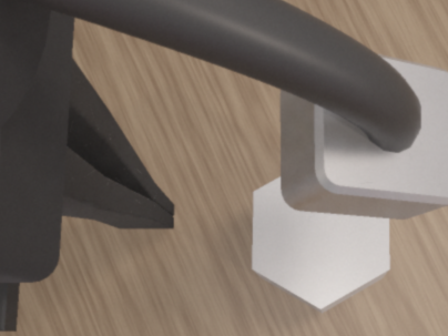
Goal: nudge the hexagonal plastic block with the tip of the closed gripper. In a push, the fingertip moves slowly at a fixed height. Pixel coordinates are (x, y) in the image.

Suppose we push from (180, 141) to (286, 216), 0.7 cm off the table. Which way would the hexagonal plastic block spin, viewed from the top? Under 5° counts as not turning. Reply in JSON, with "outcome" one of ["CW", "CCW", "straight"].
{"outcome": "straight"}
